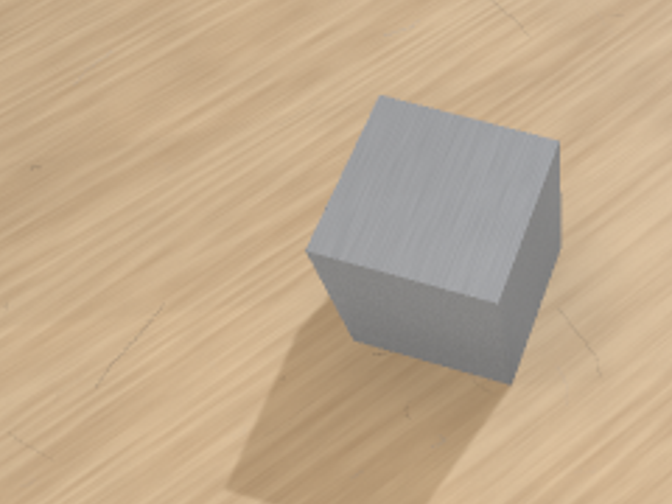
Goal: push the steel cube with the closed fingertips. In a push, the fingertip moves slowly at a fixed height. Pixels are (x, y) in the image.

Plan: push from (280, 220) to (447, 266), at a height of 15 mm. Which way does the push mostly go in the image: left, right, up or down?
right

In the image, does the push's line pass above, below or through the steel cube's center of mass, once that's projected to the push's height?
Through it

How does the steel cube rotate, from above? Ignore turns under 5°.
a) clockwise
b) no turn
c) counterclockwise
b
